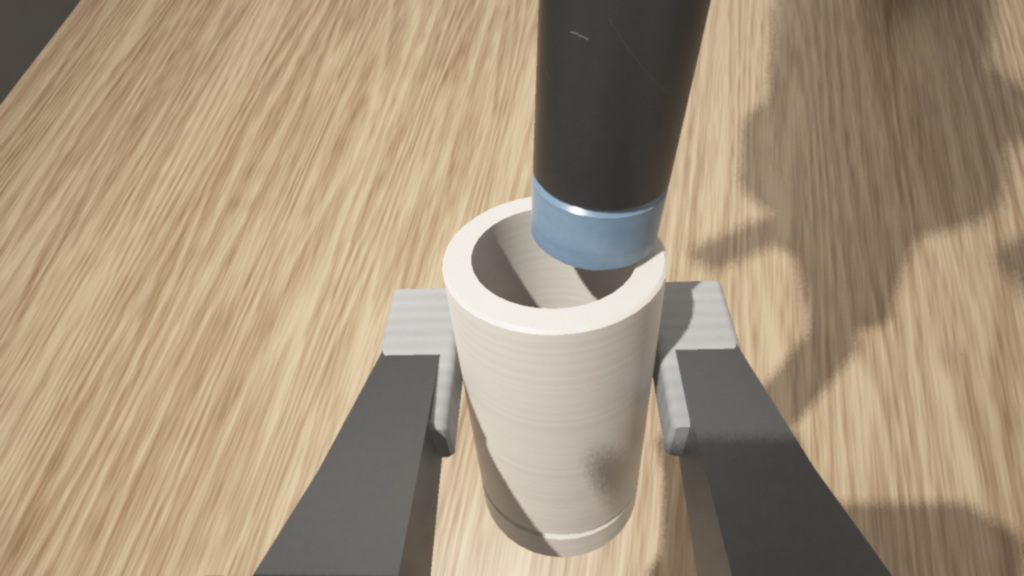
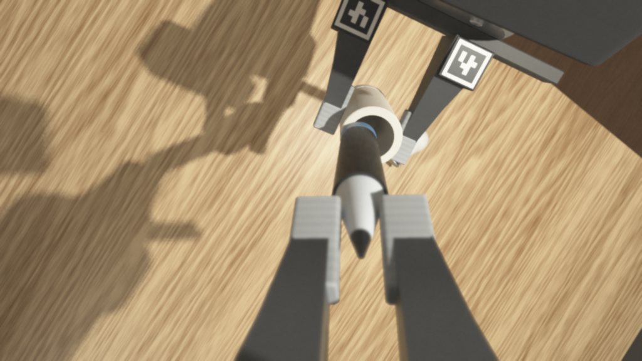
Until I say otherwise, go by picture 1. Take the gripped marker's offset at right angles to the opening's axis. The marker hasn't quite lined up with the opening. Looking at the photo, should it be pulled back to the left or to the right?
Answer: It should be pulled back to the left.
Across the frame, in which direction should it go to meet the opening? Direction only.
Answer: left
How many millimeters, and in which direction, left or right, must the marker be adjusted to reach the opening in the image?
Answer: 4.7 mm, left
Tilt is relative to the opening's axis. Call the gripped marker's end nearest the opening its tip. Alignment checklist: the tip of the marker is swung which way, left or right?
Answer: left
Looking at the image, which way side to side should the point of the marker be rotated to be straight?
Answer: Right
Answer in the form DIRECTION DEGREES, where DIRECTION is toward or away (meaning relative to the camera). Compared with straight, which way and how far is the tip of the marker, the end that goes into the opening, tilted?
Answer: away 3
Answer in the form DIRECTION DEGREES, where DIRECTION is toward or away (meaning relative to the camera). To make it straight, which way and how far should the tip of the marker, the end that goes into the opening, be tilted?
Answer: toward 3
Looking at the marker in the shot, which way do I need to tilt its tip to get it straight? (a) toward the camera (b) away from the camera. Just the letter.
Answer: a
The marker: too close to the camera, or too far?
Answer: Too far
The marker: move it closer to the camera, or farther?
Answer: Closer
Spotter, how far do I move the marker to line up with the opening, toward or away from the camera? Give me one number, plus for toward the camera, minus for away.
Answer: +2.6 mm
